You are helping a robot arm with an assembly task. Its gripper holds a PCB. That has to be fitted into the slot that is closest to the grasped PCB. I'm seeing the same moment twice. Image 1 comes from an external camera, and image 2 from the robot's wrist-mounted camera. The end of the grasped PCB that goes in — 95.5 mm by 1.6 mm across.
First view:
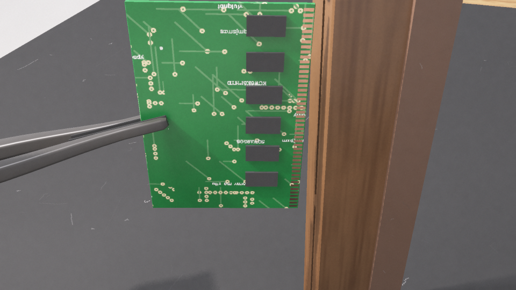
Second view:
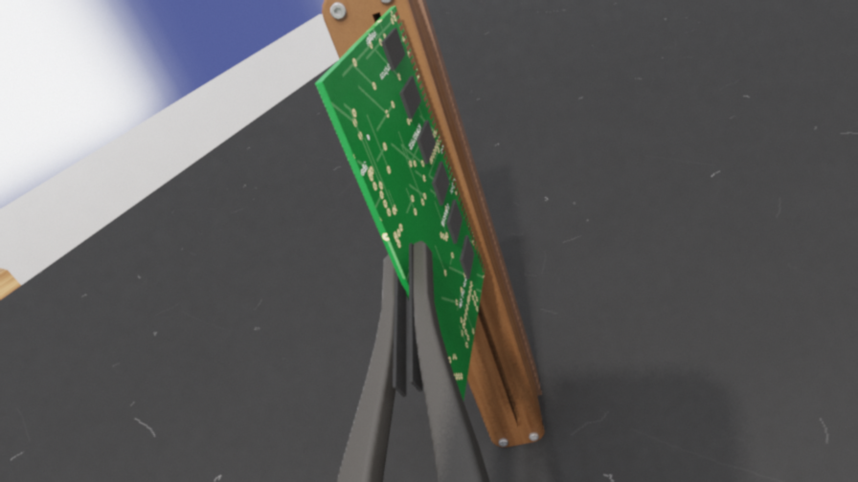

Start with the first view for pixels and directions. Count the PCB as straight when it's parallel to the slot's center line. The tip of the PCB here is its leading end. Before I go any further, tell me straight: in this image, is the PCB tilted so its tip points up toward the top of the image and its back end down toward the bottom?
No
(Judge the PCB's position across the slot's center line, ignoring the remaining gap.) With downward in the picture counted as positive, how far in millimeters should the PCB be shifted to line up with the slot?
-2.4 mm
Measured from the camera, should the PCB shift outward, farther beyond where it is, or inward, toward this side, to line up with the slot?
Outward
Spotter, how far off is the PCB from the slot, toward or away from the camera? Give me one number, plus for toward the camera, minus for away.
+6.8 mm
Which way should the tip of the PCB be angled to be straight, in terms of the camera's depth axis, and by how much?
Away from the camera, 6.2°
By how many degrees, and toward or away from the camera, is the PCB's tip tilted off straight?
6.2 degrees, toward the camera.
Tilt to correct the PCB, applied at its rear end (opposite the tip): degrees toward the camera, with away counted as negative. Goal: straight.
6.2°
